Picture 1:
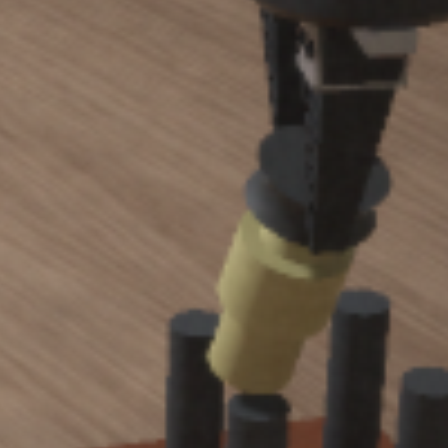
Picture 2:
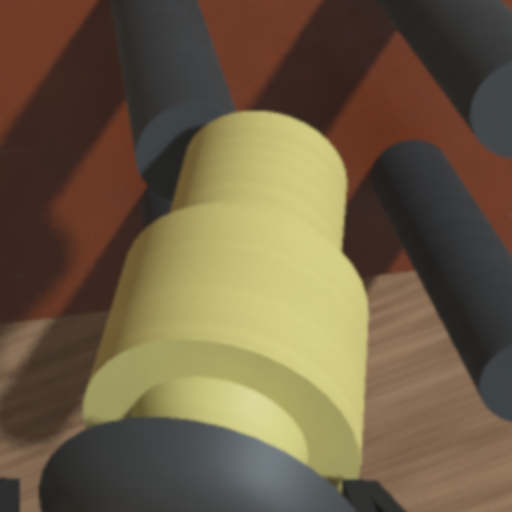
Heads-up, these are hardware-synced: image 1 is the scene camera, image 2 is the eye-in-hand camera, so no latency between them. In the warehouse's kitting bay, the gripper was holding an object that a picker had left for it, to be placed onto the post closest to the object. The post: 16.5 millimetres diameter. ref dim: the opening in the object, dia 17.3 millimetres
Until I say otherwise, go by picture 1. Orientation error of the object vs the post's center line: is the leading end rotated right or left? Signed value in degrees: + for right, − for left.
-13.2
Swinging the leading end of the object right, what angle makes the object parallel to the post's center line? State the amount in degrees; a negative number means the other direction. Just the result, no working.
13.2
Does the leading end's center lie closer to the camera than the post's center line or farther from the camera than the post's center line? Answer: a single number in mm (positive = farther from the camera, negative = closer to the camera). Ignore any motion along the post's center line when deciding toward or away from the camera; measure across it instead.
8.9
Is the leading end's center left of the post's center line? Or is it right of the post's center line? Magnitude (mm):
Left, 2.8 mm
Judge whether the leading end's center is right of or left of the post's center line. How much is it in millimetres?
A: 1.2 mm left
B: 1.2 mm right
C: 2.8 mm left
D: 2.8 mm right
C
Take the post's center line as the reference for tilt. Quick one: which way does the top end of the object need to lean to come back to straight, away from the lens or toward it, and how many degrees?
Away from the lens, 13.9°
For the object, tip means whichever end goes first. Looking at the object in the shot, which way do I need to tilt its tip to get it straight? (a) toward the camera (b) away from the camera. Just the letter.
a
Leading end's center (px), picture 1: (250, 365)
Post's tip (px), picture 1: (258, 404)
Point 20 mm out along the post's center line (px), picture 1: (262, 338)
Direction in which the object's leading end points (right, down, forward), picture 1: [-0.15, 0.70, 0.70]
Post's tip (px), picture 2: (191, 154)
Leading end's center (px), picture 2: (264, 174)
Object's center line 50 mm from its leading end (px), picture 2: (210, 480)
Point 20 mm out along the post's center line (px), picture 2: (211, 231)
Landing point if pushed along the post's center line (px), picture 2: (255, 150)
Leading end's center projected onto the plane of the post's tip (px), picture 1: (248, 388)
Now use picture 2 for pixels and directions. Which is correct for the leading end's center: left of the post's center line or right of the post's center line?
Right
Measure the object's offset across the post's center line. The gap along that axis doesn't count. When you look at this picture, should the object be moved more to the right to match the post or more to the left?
left
